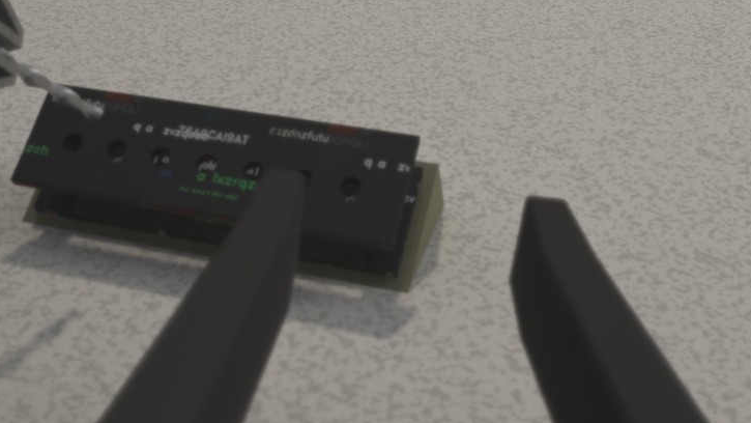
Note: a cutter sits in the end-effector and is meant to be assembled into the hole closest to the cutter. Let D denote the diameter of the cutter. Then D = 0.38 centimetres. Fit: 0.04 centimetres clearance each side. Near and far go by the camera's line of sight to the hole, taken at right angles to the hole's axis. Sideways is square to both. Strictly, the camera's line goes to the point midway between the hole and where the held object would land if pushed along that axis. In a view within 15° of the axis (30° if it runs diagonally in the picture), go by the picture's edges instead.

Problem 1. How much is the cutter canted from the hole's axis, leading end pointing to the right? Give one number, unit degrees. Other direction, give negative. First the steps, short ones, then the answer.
Leading end at [97, 116]
20 mm back along its center line: [30, 76]
If it were straight, that would be at [63, 60]
The difference has a component of 36.4 px to the left
At about 5.23 px/mm, that's 36.4 / 5.23 = 7.0 mm
Its rear end leans asin(7.0 / 20) = 20° that way, so its leading end points to the right
Answer: 20

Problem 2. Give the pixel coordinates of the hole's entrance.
[115, 149]

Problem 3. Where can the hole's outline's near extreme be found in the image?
[120, 156]

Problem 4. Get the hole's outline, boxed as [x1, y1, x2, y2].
[105, 140, 125, 158]

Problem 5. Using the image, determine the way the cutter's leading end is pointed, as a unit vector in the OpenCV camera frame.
[0.50, 0.29, 0.82]

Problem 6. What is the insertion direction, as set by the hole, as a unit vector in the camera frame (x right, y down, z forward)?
[0.17, 0.44, 0.88]

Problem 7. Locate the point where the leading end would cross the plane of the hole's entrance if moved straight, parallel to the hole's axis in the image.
[116, 149]

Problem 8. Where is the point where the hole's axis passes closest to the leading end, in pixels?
[96, 116]
